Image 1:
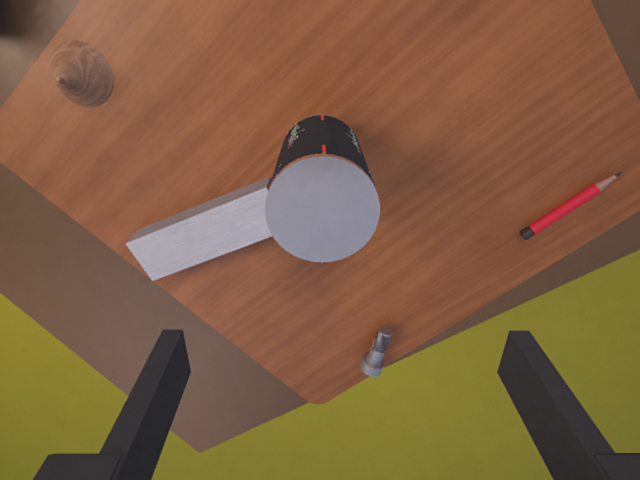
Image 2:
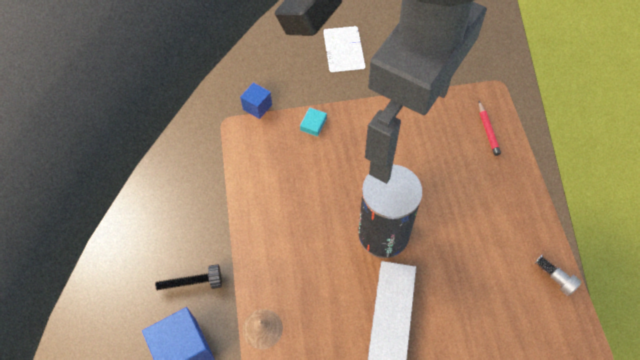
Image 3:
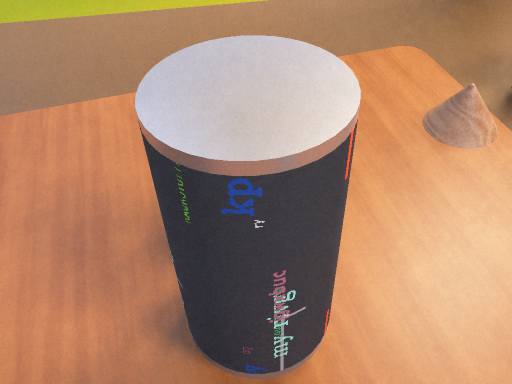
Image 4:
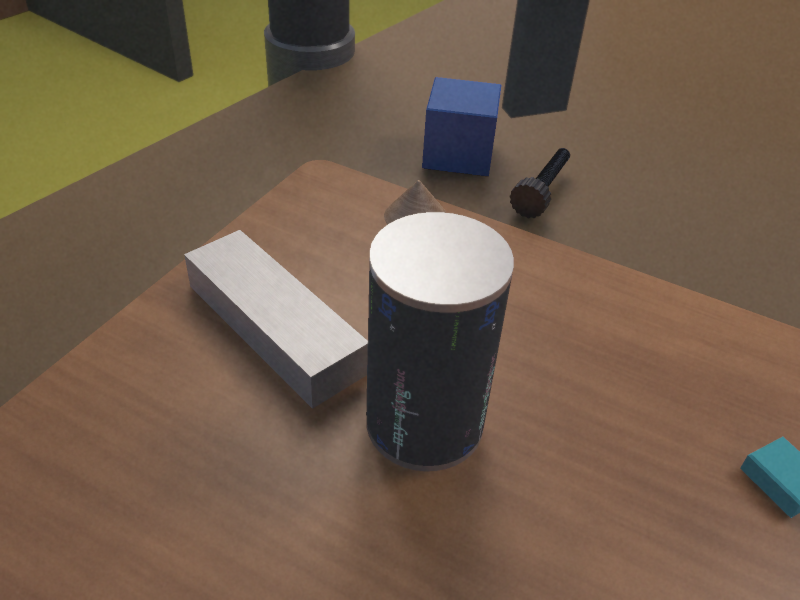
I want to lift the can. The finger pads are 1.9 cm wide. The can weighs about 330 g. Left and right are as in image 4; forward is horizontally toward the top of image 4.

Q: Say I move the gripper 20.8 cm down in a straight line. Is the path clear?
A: No
